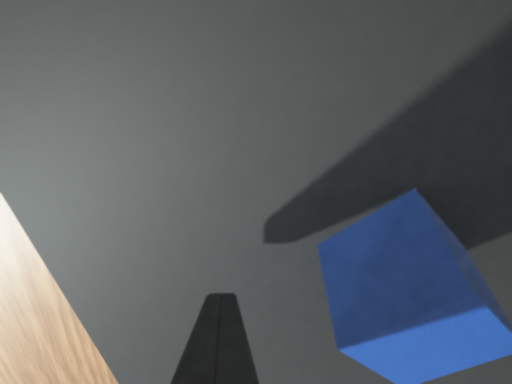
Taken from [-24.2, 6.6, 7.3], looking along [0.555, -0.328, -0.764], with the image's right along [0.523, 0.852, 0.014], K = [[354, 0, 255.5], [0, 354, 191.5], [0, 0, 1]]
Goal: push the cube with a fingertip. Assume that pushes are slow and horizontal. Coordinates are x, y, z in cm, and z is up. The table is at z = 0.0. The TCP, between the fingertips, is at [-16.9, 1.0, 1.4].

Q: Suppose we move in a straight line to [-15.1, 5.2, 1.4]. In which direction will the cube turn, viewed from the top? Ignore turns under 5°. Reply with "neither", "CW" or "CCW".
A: CW
